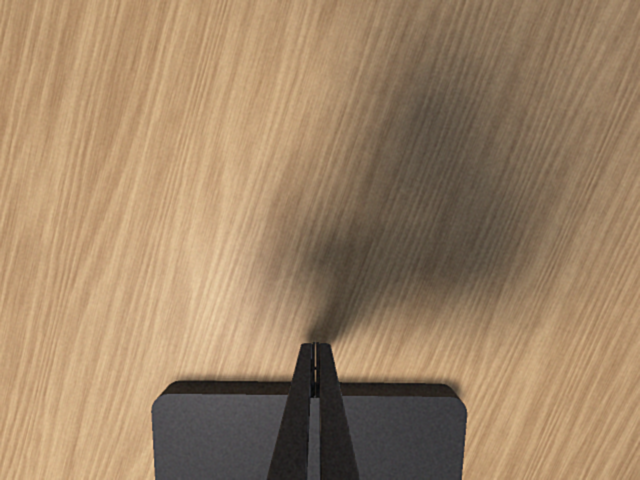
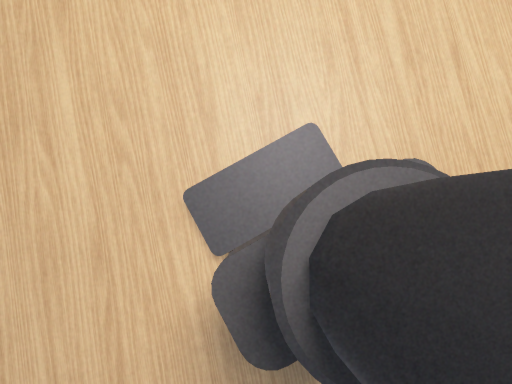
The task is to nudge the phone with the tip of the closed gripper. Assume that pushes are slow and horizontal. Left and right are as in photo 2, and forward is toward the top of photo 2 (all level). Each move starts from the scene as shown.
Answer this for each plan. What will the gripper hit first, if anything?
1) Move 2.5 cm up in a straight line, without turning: Nothing
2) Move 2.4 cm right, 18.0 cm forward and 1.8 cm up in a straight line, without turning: The phone
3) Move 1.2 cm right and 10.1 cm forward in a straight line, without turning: The phone
